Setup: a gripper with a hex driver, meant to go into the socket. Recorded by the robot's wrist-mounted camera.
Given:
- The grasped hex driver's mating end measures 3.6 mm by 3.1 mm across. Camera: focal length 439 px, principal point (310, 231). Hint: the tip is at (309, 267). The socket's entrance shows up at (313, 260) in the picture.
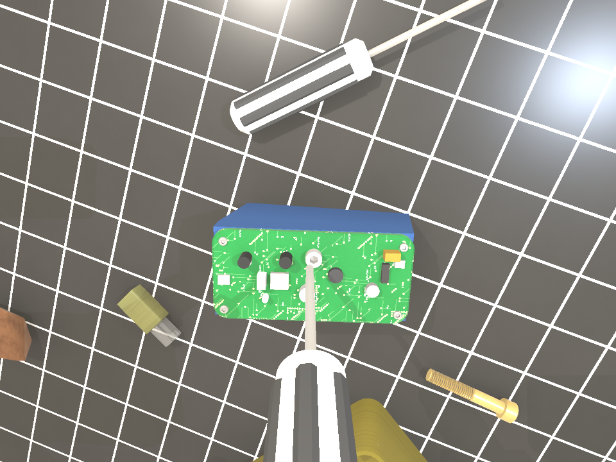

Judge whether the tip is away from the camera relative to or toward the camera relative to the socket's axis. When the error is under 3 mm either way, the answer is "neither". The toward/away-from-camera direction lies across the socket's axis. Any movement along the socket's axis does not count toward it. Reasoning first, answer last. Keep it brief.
Tip at (309, 267), socket at (313, 260)
Gap along the axis ≈ 12.8 mm
Pushed straight in, it lands at (309, 258)
Its miss has a component of 1.5 px toward the camera
Scale that way ≈ 2.06 px/mm
Offset = 1.5 / 2.06 = 0.7 mm
=> neither
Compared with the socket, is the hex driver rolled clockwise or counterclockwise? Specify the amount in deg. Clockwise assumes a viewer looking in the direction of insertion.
Hard to tell from this view: somewhere between 22 degrees clockwise and 9 degrees counterclockwise. A closer look or another angle would help.
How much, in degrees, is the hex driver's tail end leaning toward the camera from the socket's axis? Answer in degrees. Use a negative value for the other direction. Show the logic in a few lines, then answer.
If it were straight, the hex driver would be seen about 20° from end-on
It's seen about 27° from end-on
Its tail end leans 27 - 20 = 7° away from the camera, so its tip points toward the camera
=> -7
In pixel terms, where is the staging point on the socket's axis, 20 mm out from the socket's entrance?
(314, 275)
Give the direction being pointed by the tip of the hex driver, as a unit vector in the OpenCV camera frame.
[-0.01, -0.37, 0.93]
